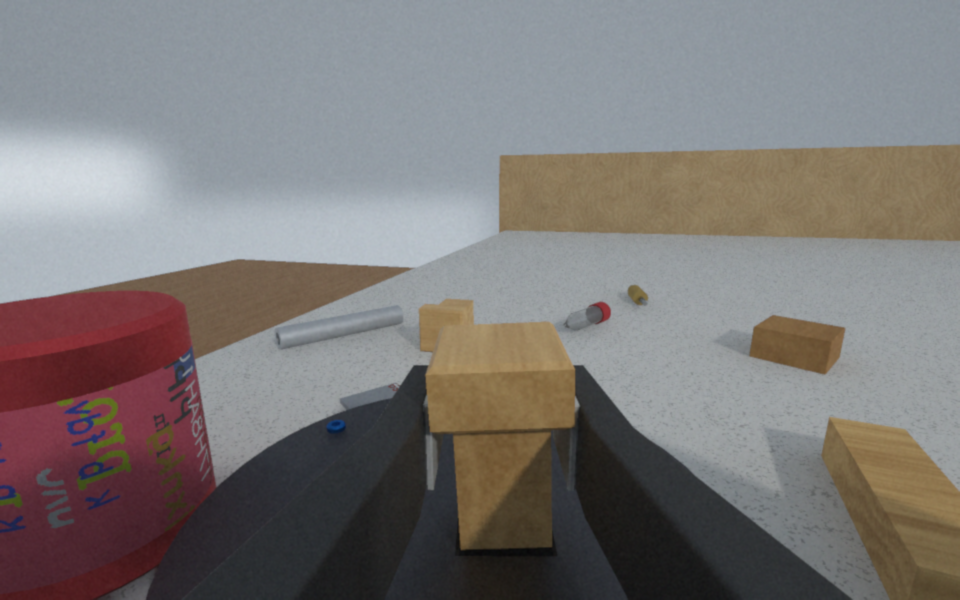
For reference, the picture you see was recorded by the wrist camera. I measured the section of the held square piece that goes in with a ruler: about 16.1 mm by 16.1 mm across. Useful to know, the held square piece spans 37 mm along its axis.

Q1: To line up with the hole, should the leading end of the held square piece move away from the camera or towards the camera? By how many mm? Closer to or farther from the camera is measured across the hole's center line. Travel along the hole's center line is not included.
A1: Away, 0.3 mm
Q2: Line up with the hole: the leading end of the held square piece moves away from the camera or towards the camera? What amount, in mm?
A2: Away, 0.3 mm
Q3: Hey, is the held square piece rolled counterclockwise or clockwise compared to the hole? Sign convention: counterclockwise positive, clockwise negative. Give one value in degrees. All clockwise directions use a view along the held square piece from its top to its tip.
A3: 0.0
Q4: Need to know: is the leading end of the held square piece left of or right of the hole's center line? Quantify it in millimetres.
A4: Right, 0.1 mm
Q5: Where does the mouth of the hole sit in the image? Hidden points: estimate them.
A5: (504, 519)
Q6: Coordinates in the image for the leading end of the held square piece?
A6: (504, 518)
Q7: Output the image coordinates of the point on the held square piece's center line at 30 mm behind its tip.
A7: (499, 375)
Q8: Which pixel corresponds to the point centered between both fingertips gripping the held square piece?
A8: (498, 401)
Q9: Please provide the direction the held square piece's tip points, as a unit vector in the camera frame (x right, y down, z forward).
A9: [0.05, 0.97, 0.25]
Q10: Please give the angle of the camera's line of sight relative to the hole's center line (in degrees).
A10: 49.9 deg
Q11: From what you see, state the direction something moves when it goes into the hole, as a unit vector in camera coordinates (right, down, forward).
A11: [0.00, 0.97, 0.25]
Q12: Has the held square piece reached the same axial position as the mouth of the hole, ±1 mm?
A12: Yes
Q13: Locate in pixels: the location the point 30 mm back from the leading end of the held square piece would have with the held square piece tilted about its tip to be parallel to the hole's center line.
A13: (506, 375)
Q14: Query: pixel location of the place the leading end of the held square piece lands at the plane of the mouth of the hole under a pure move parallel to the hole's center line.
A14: (504, 520)
